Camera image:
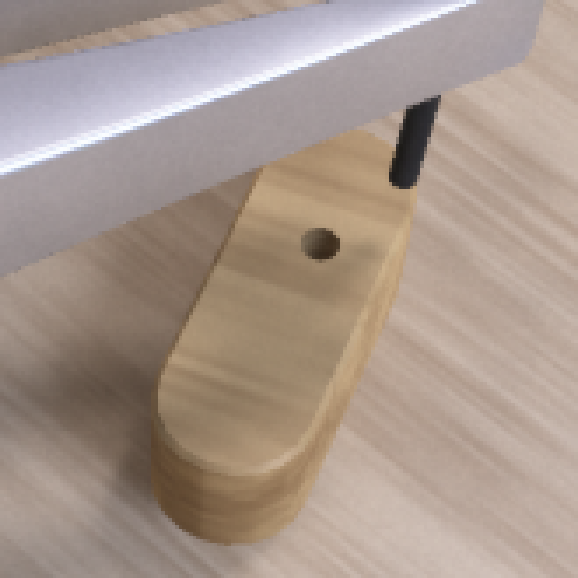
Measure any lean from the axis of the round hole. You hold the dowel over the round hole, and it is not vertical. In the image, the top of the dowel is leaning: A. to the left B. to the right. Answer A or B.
B

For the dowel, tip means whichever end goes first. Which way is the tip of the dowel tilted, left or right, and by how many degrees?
Left, 3 degrees

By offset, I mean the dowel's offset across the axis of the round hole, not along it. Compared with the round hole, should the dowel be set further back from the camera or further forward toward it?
Further forward

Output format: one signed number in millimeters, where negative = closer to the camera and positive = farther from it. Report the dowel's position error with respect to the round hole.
4

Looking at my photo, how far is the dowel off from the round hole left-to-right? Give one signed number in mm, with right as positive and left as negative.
+10 mm

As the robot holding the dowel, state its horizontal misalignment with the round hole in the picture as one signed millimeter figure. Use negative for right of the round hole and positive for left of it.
-10 mm

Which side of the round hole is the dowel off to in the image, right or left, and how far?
Right, 10 mm

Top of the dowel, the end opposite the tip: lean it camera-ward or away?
Camera-ward

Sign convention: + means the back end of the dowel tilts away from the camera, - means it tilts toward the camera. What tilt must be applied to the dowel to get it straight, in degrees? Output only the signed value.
-4

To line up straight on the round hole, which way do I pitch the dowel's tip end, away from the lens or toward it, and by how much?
Away from the lens, 4°
